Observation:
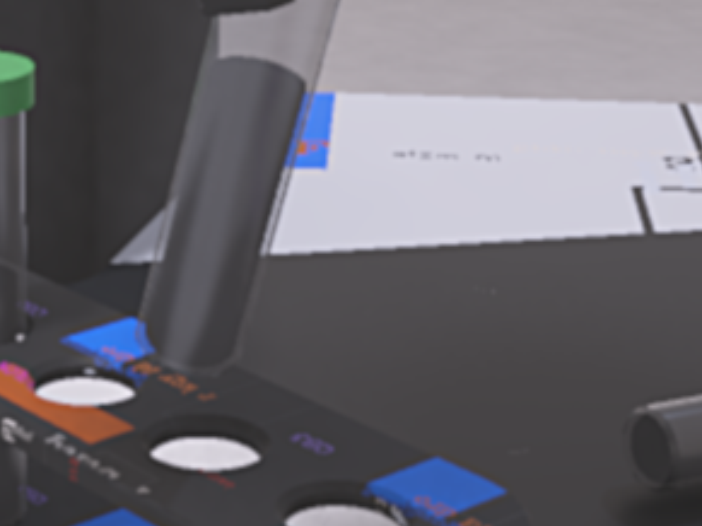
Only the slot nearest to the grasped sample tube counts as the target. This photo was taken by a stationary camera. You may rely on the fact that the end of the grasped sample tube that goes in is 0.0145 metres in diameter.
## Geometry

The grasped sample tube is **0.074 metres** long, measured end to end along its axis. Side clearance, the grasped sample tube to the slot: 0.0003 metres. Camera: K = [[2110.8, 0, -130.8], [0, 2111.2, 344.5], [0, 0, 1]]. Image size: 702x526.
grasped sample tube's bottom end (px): (186, 349)
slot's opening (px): (205, 440)
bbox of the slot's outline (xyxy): [149, 417, 262, 465]
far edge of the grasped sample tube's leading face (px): (188, 325)
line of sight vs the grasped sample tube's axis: 59.7°
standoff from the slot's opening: 11.4 mm
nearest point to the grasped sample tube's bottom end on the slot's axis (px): (208, 363)
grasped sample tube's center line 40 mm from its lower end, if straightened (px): (193, 63)
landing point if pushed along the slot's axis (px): (184, 425)

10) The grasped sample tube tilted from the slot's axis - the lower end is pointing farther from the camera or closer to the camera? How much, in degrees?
farther, 7.9°

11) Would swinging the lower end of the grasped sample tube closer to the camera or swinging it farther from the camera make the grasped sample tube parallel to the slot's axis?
closer

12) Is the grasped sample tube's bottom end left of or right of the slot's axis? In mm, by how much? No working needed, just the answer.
left, 3.0 mm

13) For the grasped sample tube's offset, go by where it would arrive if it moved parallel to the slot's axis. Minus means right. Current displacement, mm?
3.0 mm

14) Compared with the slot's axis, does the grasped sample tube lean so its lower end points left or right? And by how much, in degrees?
left, 11.4°

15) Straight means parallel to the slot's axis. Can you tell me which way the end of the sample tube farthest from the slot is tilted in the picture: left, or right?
Right

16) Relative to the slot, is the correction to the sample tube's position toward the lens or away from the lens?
Toward the lens

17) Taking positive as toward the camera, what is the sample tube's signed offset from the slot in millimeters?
-4.5 mm
